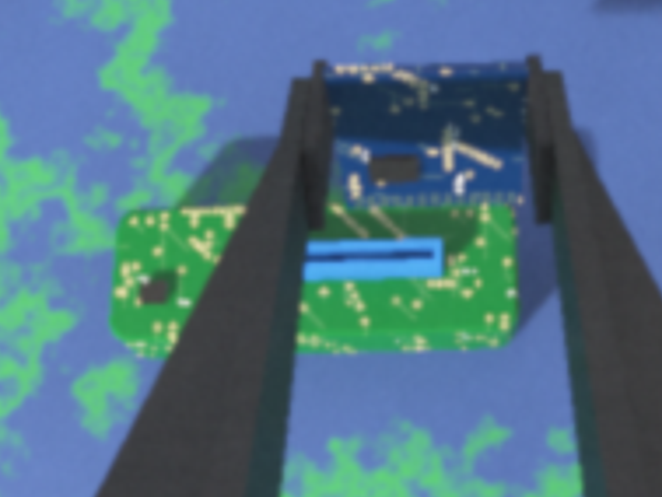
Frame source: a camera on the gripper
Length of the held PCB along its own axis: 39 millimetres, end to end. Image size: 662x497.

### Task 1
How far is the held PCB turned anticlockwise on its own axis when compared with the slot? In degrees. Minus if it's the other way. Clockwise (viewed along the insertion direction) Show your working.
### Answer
Across its lower end, its midline runs from (347, 204) to (520, 199)
Matched to the slot, that would run from (347, 204) to (520, 199)
So it's rolled about 0°
Answer: 0

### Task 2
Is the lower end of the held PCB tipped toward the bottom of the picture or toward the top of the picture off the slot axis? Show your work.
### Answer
Lower end at (433, 201)
30 mm back along its center line: (428, 103)
If it were straight, that would be at (429, 141)
The difference has a component of 39.7 px toward the top of the picture
At about 6.79 px/mm, that's 39.7 / 6.79 = 5.8 mm
Its rear end leans asin(5.8 / 30) = 11° that way, so its lower end points toward the bottom of the picture
Answer: Down

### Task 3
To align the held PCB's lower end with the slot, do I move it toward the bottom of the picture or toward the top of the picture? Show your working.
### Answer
Lower end at (433, 201), slot at (352, 255)
Gap along the axis ≈ 21.7 mm
Pushed straight in, it lands at (436, 236)
Its miss has a component of 18.6 px toward the top of the picture
Scale that way ≈ 5.66 px/mm
Offset = 18.6 / 5.66 = 3.3 mm
Answer: Down
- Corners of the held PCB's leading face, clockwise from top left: (347, 199), (519, 195), (520, 204), (347, 208)
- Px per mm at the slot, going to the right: 5.8
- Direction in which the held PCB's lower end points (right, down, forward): [0.01, 0.57, 0.82]
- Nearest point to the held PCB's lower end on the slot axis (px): (342, 222)
